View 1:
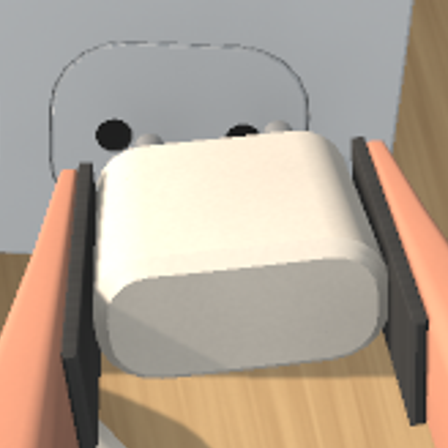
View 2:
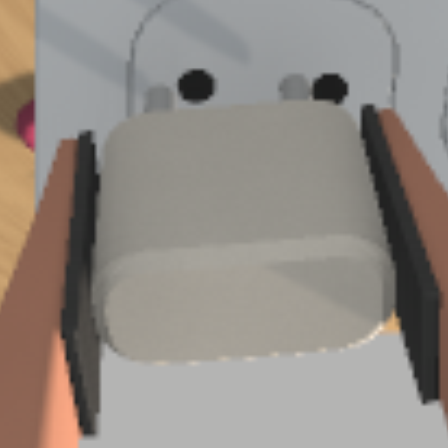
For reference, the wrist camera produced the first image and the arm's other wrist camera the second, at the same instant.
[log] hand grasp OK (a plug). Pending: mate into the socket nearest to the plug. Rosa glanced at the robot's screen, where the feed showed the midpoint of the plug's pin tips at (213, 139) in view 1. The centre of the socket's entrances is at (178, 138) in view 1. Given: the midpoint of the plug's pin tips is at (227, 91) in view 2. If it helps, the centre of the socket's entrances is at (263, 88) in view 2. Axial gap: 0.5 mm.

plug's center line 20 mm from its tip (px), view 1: (224, 202)
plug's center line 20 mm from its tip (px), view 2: (233, 170)
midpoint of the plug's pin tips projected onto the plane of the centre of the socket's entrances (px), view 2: (227, 89)
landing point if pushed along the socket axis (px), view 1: (213, 137)
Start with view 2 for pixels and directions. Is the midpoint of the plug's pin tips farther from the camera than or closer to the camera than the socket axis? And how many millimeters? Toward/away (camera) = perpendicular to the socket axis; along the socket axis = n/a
0.8 mm closer
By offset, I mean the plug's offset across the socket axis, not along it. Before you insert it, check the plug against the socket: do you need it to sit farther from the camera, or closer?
Farther
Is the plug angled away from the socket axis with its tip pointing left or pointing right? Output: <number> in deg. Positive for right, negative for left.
1
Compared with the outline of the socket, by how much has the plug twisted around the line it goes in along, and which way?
Anticlockwise, 8°.
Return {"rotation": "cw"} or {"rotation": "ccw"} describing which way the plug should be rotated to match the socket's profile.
{"rotation": "cw"}
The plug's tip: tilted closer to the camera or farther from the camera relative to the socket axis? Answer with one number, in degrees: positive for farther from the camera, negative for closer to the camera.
-3
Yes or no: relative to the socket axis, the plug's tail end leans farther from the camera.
yes
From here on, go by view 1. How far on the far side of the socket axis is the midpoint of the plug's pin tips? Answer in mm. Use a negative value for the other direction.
0.4
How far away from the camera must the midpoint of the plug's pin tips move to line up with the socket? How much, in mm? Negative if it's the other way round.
-0.4
